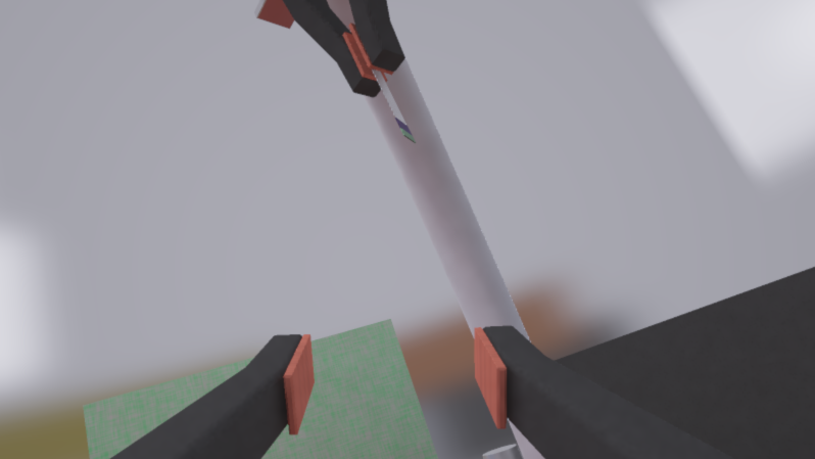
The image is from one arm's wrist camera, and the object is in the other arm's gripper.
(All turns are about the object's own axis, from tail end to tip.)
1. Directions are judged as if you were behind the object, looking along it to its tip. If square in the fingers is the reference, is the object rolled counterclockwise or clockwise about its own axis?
counterclockwise
